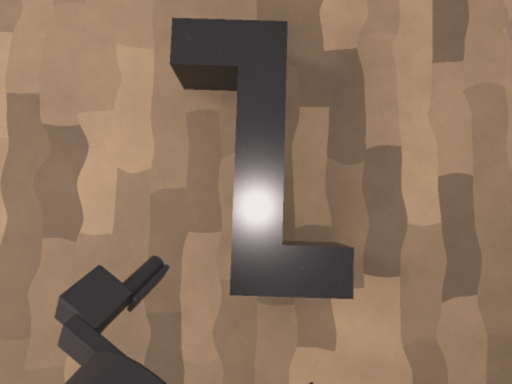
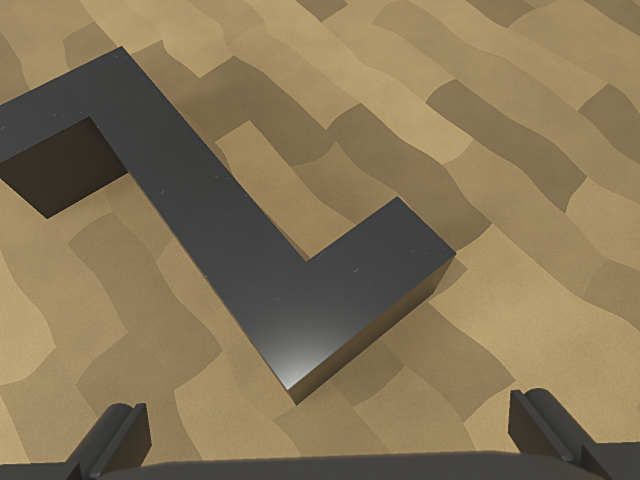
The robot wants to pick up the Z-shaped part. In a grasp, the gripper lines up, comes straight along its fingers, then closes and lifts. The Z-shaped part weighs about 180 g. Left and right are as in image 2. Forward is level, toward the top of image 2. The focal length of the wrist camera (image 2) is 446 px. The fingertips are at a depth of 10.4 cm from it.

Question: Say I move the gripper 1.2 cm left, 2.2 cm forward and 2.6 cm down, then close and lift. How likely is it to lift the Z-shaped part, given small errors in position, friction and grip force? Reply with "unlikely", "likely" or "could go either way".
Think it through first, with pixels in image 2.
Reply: Open fingertips: (154, 355) and (425, 345)
Their height above the table: 1.9 cm
Way in: clear.
The fingers overlap it by 2.1 cm from their tips.
They meet a corner or a slope.
That's too steep for friction to hold.
Answer: unlikely

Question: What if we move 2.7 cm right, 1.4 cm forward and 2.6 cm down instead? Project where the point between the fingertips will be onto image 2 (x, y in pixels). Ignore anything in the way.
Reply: (417, 374)

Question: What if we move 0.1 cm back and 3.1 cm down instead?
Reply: (329, 430)

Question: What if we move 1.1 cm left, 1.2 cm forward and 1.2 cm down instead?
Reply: (287, 376)

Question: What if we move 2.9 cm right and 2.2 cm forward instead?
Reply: (439, 325)

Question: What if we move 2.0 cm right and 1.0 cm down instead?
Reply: (407, 421)
